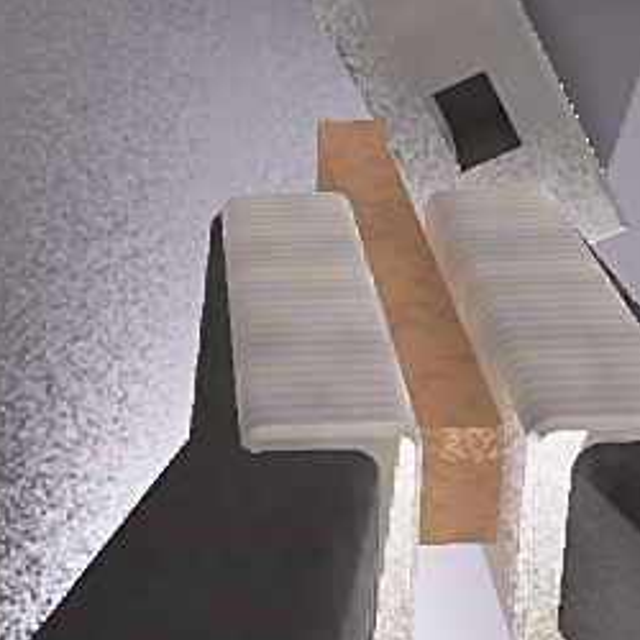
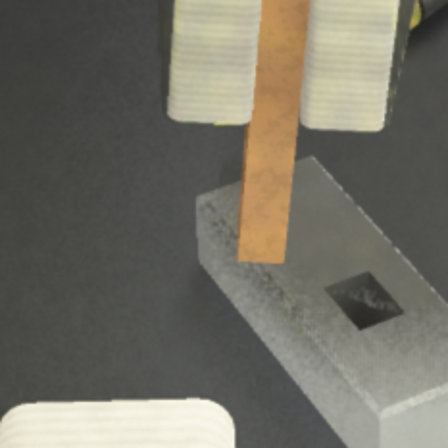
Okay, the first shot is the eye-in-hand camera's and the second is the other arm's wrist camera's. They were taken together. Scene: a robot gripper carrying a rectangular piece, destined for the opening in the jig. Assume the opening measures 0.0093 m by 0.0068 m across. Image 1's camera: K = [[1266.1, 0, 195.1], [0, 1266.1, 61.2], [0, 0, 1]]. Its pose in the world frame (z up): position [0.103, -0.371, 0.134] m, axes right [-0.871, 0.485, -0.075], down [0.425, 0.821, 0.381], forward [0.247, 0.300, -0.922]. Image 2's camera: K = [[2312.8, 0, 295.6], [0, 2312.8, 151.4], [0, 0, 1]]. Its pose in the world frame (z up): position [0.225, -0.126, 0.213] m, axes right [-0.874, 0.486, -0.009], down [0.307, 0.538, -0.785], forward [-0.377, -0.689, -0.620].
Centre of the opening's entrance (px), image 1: [473, 122]
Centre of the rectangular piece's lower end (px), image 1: [346, 161]
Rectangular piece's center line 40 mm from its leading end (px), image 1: [426, 408]
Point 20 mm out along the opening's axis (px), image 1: [502, 220]
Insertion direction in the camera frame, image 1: [0.08, -0.38, 0.92]
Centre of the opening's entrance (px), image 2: [364, 300]
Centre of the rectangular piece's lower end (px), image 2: [260, 242]
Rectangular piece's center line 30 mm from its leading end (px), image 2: [279, 37]
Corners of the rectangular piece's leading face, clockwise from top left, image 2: [237, 221], [282, 223], [283, 263], [237, 261]
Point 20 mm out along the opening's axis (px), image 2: [365, 177]
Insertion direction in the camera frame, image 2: [0.01, 0.78, 0.62]
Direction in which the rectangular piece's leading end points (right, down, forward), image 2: [-0.08, 0.82, 0.57]
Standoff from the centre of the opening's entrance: 9.8 mm
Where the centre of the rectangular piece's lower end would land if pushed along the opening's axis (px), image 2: [261, 300]
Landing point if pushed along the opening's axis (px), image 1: [343, 117]
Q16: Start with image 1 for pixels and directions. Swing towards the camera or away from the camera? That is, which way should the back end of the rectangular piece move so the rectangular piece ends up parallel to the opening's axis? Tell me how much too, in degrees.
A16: Away, 2 deg
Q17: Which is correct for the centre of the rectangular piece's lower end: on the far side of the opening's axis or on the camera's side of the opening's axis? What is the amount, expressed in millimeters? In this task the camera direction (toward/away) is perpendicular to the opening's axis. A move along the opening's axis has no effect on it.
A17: Camera's side, 3.0 mm
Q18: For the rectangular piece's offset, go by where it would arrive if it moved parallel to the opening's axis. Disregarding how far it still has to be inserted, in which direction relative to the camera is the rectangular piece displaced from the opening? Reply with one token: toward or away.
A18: toward
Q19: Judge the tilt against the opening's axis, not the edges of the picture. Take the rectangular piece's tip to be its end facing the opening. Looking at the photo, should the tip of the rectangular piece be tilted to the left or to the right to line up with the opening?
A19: To the right.
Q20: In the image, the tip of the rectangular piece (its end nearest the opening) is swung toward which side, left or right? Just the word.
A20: left
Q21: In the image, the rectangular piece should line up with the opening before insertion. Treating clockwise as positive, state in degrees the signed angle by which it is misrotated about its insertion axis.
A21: +28°
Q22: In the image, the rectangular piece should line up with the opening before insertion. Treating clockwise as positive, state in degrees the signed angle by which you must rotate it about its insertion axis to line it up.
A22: -28°
